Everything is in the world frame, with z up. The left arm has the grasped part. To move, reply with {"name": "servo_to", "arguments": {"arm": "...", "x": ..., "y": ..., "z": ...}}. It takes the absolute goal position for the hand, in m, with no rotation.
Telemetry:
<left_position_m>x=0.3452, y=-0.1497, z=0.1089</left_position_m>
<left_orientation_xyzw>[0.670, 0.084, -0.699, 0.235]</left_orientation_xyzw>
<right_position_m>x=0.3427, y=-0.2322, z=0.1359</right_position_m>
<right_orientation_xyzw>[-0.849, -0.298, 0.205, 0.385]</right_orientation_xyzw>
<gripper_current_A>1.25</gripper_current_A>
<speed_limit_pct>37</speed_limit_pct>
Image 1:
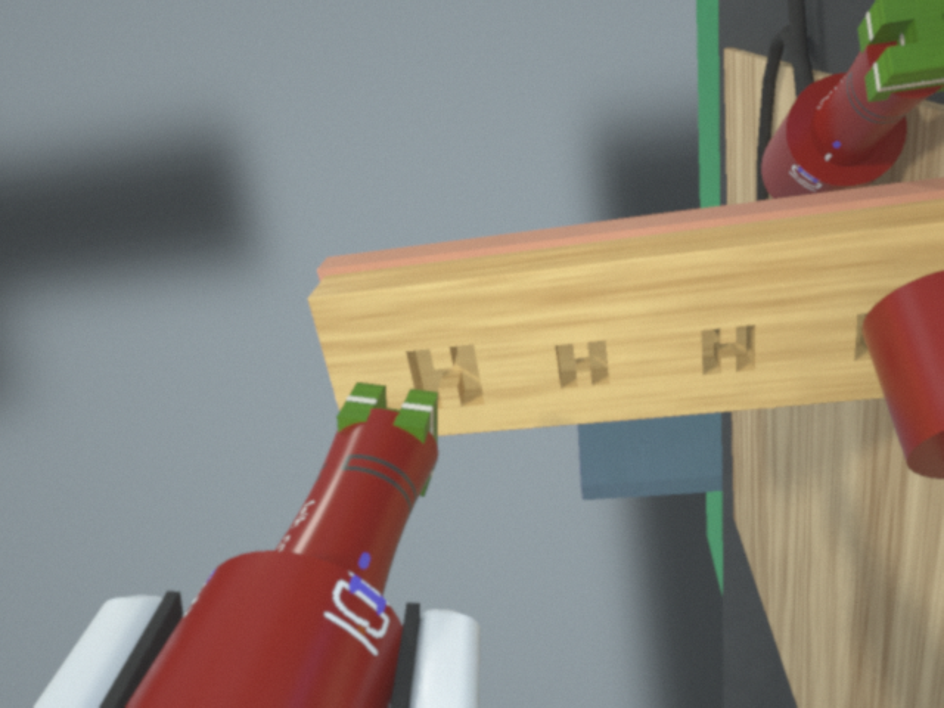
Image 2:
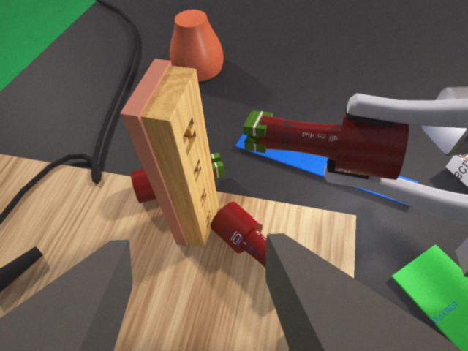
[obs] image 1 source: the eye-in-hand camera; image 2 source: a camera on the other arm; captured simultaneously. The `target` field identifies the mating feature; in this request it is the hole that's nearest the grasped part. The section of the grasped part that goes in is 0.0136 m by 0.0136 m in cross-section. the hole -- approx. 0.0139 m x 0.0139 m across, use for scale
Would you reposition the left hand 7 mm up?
{"name": "servo_to", "arguments": {"arm": "left", "x": 0.3452, "y": -0.1497, "z": 0.1159}}
